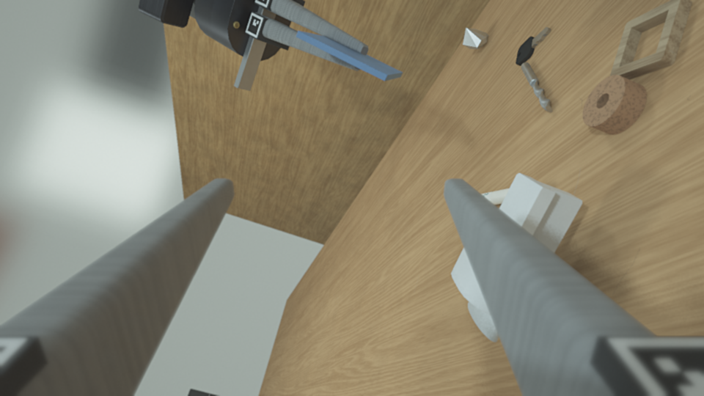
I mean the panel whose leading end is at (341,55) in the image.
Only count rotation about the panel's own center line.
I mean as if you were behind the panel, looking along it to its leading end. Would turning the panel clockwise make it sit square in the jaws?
Yes

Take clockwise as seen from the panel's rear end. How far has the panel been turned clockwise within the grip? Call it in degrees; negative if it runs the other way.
-1.7
